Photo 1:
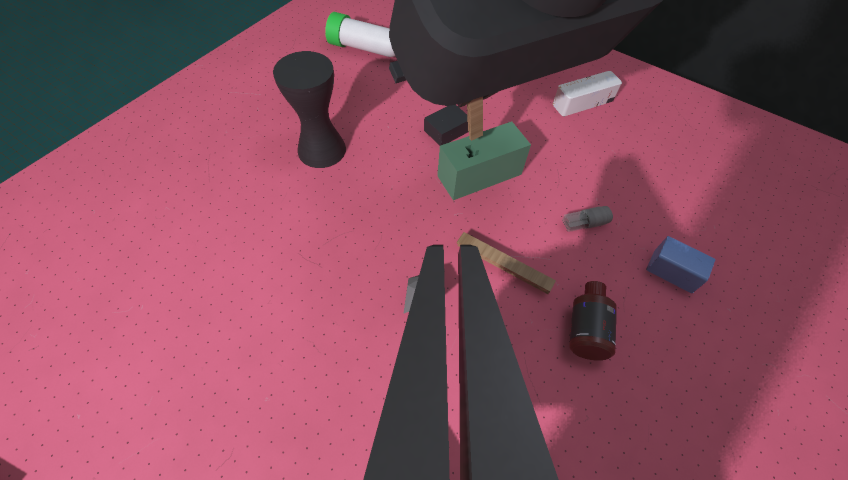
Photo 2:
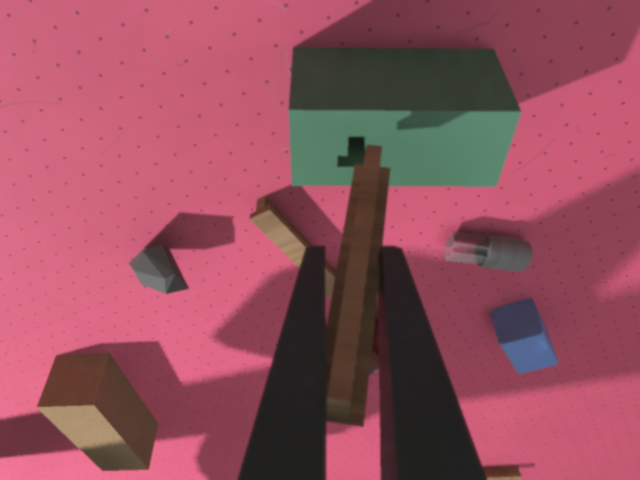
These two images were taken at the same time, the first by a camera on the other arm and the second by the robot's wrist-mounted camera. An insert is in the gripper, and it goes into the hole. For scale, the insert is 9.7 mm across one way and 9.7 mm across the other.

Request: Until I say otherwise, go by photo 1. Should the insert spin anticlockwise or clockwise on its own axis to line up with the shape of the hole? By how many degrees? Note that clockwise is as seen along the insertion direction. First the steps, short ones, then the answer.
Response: Across its tip, its midline runs from [467, 136] to [479, 130]
Matched to the hole, that would run from [467, 136] to [479, 131]
So it's rolled about 0°
Final answer: 0 deg
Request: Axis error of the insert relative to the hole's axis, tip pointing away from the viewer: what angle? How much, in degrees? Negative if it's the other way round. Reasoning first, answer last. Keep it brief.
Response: If it were straight, the insert would be seen about 46° from end-on
It's seen about 42° from end-on
Its tail end leans 46 - 42 = 4° toward the viewer, so its tip points away from the viewer
Final answer: 4
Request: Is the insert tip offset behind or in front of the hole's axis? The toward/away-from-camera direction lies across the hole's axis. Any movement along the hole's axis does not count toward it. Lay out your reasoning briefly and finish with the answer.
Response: Photo 1: tip at [473, 133], hole at [471, 150]
Photo 2: tip at [373, 159], hole at [356, 152]
Let g be the gap along the axis, d the offset away from photo 1's camera, and s the offset to the right in photo 1
s ≈ -0.5 mm
In photo 1 it looks 12.2 mm out along the axis: 0.7 g + 0.72 d = 12.2
In photo 2 it looks 2.4 mm out along the axis: 0.62 g - 0.58 d + 0.53 s = 2.4
Solving: g = 10.6 mm, d = 6.7 mm
Final answer: behind
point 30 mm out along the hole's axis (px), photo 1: [476, 119]
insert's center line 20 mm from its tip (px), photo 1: [473, 113]
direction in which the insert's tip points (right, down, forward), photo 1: [0.11, 0.48, 0.87]
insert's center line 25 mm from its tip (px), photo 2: [363, 225]
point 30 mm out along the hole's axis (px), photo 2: [362, 226]
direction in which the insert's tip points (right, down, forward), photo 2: [0.15, -0.73, 0.67]
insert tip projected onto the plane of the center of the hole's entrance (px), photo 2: [370, 135]
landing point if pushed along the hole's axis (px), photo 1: [472, 144]
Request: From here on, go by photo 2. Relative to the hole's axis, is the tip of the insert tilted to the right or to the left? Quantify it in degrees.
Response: right, 9 deg
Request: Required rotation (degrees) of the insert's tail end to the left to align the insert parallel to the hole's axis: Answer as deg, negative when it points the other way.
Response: -9
